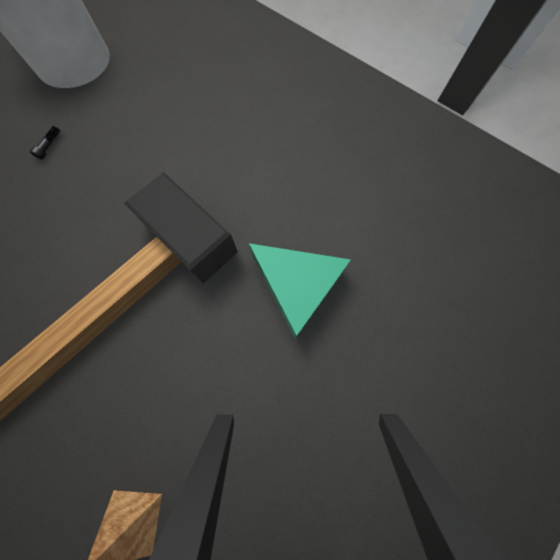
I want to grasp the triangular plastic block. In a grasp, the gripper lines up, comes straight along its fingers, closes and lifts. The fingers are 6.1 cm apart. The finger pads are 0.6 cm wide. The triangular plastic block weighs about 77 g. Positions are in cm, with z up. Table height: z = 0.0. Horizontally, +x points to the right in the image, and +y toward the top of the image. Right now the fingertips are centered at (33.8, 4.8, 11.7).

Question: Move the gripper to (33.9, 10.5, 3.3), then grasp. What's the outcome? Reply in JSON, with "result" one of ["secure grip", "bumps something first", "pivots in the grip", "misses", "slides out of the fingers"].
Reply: {"result": "misses"}
